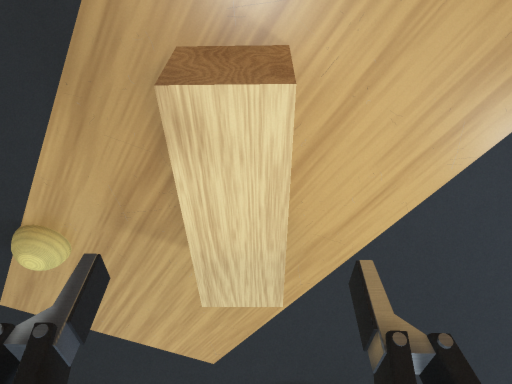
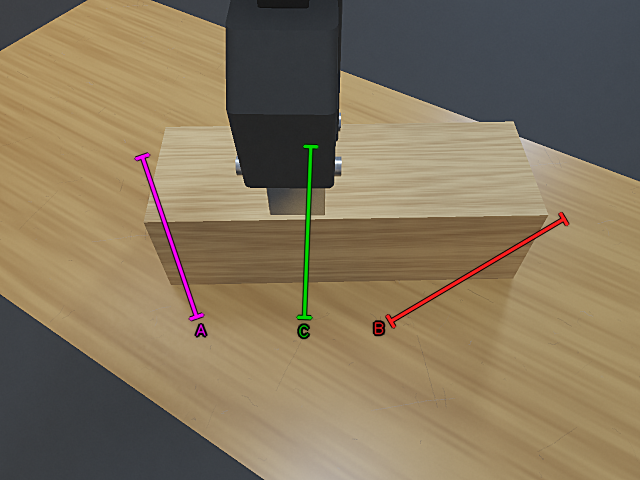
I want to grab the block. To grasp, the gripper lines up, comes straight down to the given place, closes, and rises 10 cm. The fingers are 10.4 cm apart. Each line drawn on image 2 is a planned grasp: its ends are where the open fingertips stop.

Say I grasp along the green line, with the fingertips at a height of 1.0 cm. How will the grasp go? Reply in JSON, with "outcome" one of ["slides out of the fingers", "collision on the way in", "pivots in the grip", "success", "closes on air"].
{"outcome": "success"}

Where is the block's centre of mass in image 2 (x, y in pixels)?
[341, 203]
